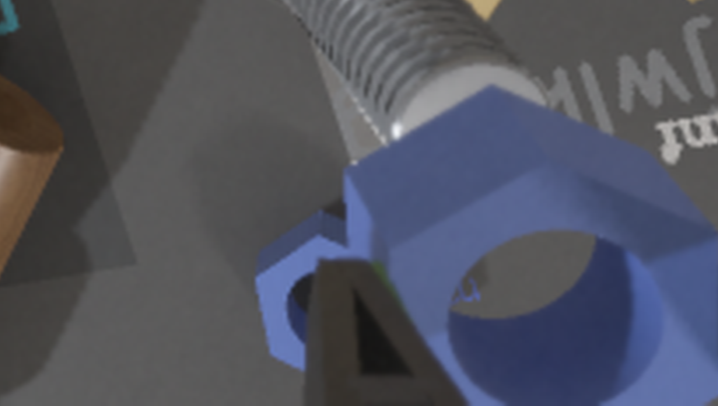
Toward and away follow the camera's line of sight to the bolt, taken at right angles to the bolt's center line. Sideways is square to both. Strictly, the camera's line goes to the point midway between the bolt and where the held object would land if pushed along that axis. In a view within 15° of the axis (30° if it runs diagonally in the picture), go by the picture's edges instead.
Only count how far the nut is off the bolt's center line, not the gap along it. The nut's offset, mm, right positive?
-3.1 mm

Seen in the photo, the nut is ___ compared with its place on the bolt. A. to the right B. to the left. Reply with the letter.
B

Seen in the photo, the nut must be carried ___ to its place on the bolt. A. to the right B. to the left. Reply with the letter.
A

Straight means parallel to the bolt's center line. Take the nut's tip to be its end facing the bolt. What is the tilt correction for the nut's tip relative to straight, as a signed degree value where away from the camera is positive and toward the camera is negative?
-5°

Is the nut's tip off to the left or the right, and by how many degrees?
The right, 2°
